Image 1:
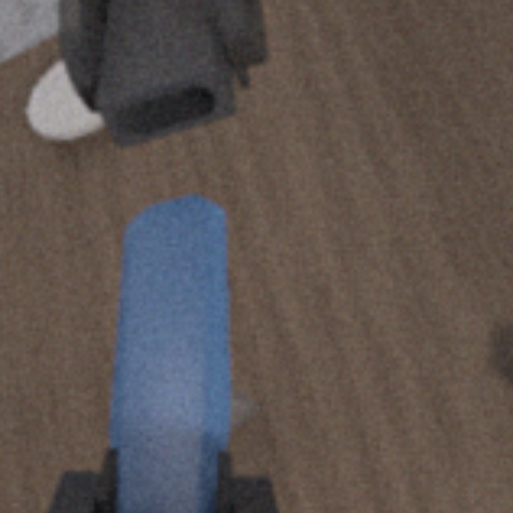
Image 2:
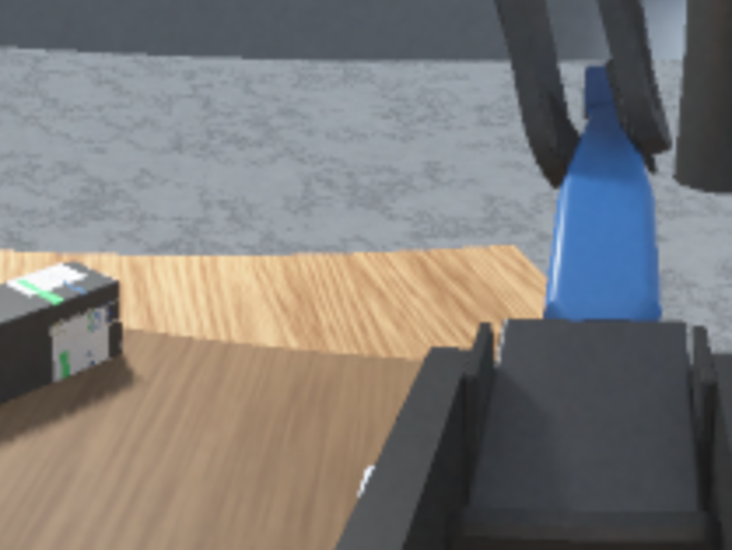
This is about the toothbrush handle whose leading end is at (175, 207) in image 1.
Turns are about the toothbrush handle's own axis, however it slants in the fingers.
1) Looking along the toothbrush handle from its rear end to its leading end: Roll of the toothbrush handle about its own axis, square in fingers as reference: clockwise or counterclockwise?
counterclockwise

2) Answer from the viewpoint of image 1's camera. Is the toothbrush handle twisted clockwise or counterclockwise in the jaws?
counterclockwise

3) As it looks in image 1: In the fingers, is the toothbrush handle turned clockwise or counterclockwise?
counterclockwise

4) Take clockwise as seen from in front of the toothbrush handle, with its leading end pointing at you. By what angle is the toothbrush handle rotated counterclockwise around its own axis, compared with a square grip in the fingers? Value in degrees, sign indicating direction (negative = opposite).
-20
